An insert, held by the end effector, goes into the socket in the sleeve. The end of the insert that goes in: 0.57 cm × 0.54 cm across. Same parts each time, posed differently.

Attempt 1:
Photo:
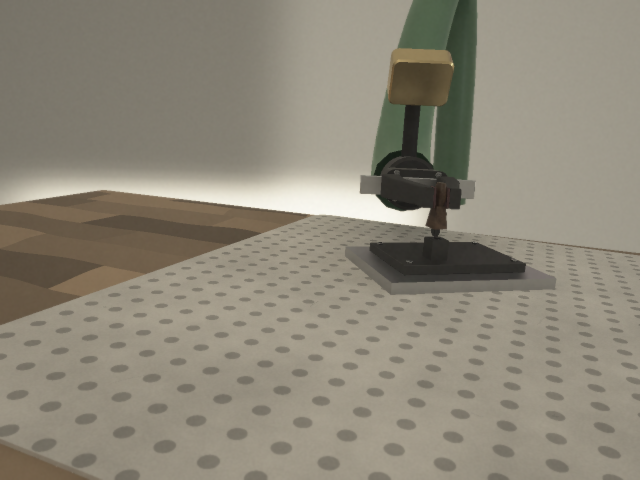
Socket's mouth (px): (436, 238)
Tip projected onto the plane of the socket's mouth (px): (434, 238)

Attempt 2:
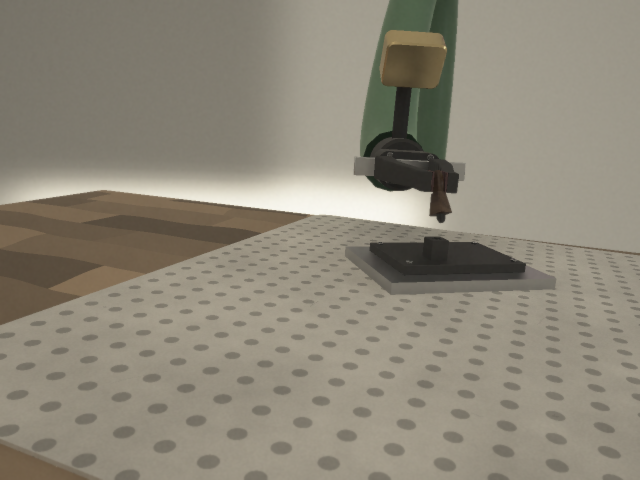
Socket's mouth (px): (436, 238)
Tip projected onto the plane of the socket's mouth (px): (439, 237)

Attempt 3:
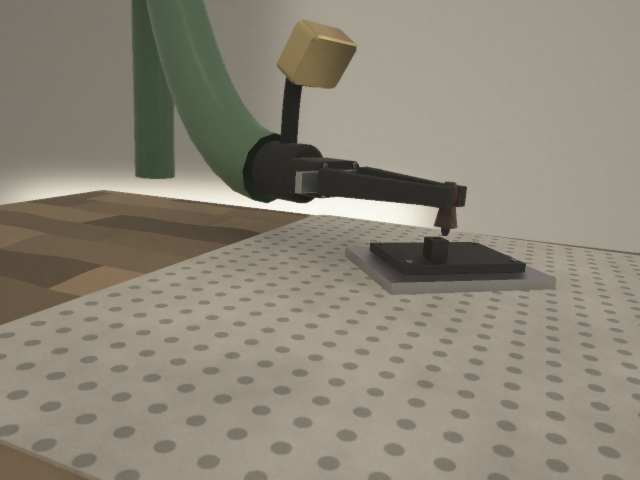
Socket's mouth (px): (436, 238)
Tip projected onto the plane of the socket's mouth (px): (444, 239)

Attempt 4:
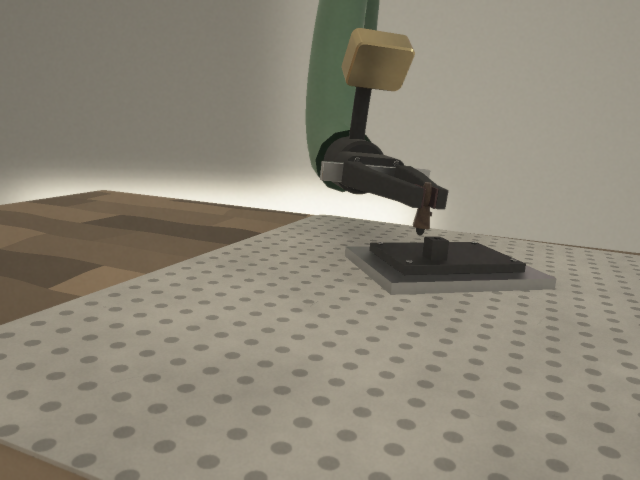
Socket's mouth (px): (436, 238)
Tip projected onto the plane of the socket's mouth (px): (419, 235)

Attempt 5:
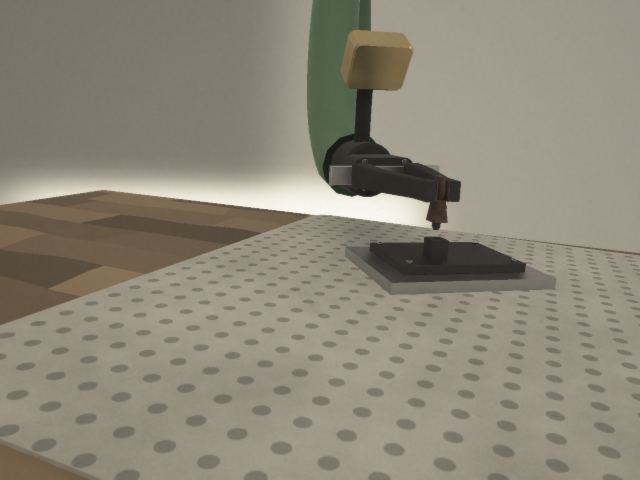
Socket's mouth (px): (436, 238)
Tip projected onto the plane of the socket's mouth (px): (435, 238)

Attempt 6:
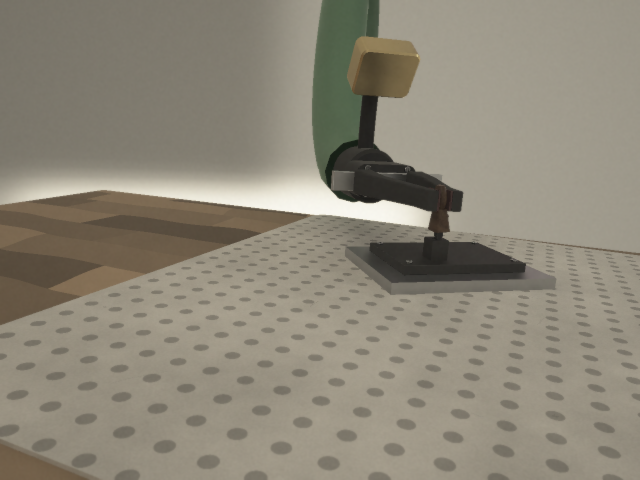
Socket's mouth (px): (436, 238)
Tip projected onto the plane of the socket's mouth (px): (438, 239)

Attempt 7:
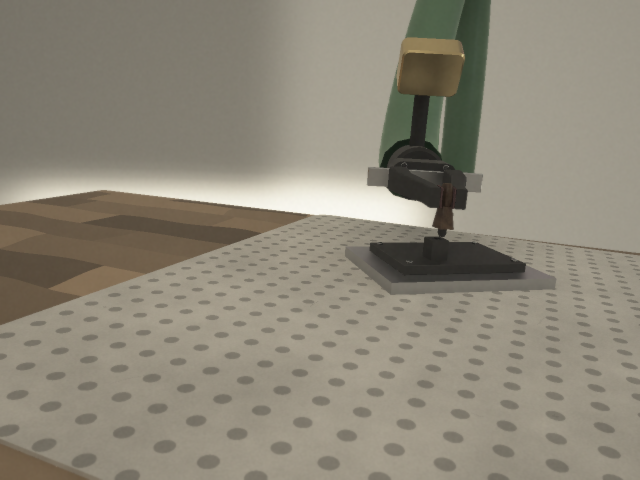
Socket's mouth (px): (436, 238)
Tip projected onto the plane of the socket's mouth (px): (441, 238)
